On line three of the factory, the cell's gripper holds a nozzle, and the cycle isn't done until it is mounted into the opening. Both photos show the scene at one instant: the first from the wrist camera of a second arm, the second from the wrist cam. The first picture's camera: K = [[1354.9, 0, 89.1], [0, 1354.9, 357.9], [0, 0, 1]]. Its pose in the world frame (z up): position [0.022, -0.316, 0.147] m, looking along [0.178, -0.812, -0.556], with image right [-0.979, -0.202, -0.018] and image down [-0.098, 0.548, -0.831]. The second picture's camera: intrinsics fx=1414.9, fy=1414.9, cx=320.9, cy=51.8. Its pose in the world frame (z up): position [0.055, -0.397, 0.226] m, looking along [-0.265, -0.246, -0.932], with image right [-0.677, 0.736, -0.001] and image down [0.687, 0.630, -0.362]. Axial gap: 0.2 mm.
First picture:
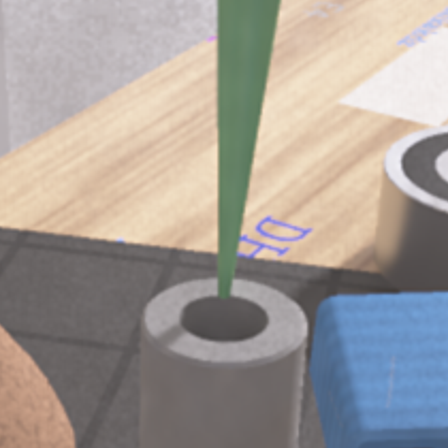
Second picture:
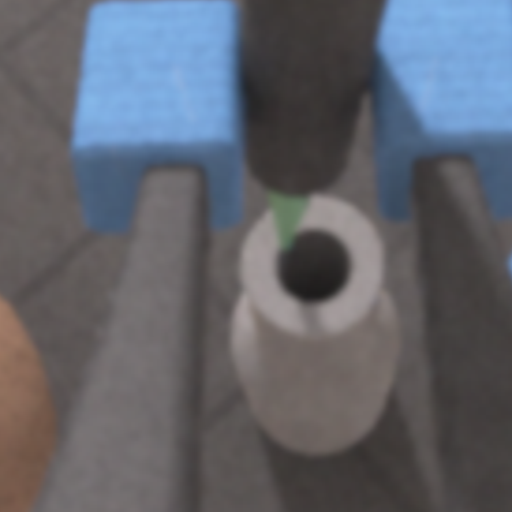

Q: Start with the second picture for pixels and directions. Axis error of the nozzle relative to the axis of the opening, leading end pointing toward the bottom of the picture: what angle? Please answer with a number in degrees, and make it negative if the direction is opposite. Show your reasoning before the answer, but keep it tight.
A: Leading end at (284, 244)
50 mm back along its center line: (305, 78)
If it were straight, that would be at (265, 77)
The difference has a component of 0.1 px toward the top of the picture
At about 13.28 px/mm, that's 0.1 / 13.28 = 0.0 mm
Its top leans asin(0.0 / 50) = 0° that way
So: 0

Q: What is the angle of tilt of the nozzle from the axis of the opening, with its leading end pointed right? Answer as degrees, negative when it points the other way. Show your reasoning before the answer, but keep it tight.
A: Leading end at (284, 244)
50 mm back along its center line: (305, 78)
If it were straight, that would be at (265, 77)
The difference has a component of 39.5 px right
At about 14.14 px/mm, that's 39.5 / 14.14 = 2.8 mm
Its top leans asin(2.8 / 50) = 3° that way, so its leading end points left
So: -3

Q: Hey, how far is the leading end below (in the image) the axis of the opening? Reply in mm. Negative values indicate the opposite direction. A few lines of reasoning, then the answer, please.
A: Leading end at (284, 244), opening at (313, 265)
Gap along the axis ≈ 0.2 mm
Pushed straight in, it lands at (284, 244)
Its miss has a component of 21.2 px toward the top of the picture
Scale that way ≈ 9.51 px/mm
Offset = 21.2 / 9.51 = 2.2 mm
So: -2.2
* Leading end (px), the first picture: (224, 294)
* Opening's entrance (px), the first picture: (223, 318)
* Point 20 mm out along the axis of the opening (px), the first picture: (232, 111)
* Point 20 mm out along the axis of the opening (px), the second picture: (312, 216)
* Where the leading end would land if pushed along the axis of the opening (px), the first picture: (224, 296)

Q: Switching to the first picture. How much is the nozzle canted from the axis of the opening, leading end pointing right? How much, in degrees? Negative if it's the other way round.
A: -2

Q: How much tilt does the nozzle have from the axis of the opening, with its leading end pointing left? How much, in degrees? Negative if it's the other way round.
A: +2

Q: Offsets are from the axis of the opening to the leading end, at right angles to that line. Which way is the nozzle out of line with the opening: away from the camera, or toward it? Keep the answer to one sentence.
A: It is out of line away from the camera.
